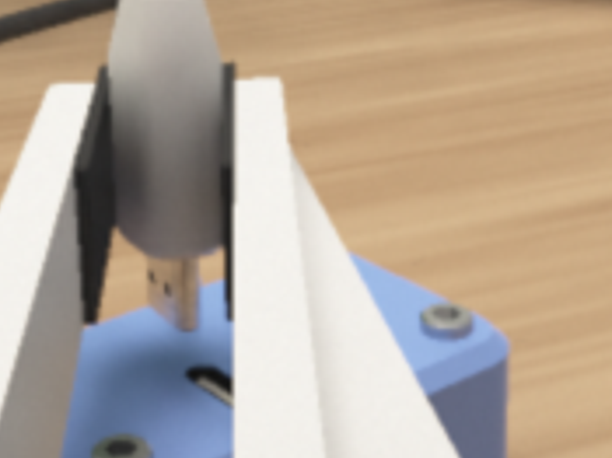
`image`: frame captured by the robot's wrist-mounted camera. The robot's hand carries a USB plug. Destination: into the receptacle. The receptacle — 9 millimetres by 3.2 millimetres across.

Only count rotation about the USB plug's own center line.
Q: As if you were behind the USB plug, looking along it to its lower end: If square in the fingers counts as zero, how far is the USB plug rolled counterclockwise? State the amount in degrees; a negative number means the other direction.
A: 24
